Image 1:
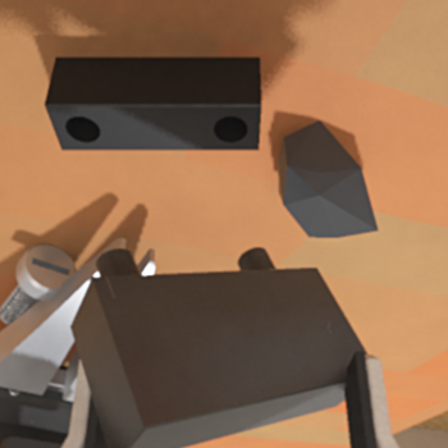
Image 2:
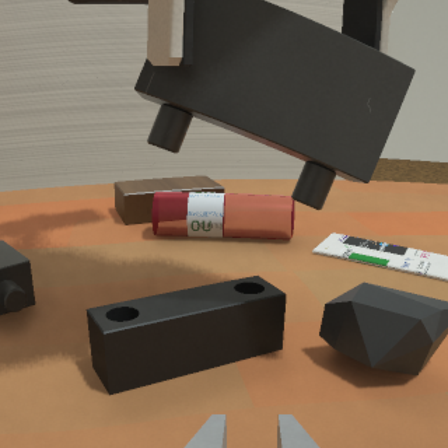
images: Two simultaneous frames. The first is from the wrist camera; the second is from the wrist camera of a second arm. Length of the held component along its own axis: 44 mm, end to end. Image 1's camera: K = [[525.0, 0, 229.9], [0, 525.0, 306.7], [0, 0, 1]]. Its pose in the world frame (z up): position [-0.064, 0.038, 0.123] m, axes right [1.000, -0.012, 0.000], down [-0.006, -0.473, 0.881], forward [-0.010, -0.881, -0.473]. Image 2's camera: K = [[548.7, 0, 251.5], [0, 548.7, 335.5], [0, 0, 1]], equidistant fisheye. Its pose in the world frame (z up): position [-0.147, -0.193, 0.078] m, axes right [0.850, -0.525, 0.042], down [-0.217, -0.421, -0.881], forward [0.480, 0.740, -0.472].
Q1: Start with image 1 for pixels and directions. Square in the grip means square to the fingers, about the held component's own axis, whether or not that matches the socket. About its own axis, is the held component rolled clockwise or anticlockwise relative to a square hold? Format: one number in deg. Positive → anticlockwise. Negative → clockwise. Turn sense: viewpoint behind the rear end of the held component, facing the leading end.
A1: -29
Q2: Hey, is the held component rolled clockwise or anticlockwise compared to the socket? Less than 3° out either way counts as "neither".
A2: clockwise
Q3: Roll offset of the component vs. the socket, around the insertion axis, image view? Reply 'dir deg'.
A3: cw 29
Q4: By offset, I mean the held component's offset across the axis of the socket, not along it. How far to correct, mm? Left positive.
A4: 10 mm
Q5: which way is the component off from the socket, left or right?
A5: right
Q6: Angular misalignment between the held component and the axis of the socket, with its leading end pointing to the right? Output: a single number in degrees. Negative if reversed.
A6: -23
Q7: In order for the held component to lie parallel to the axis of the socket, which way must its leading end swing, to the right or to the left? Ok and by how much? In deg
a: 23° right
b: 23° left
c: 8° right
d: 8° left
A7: a
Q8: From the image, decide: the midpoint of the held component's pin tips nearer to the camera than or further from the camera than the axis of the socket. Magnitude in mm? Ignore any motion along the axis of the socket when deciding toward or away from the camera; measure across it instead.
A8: further, 6 mm
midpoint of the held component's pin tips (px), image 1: (188,257)
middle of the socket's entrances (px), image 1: (156,129)
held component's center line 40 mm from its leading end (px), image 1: (253,399)
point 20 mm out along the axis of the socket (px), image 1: (151,186)
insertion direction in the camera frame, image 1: [0.00, -0.88, 0.47]
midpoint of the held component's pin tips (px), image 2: (234,176)
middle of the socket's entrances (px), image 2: (189,300)
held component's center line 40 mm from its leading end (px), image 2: (292,37)
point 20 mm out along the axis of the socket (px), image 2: (188,233)
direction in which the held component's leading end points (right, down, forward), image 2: [-0.37, 0.89, 0.25]
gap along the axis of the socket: 36 mm
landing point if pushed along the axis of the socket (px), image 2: (230,303)
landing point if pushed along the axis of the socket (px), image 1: (193,150)
